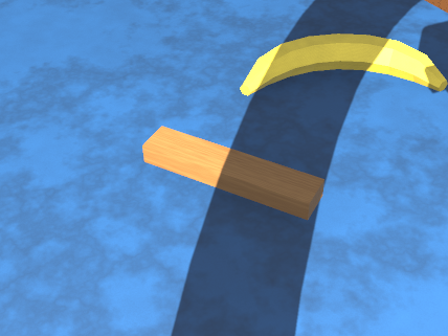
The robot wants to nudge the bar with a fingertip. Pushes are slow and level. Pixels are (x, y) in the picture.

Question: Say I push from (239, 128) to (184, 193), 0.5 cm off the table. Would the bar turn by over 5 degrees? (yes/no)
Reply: yes
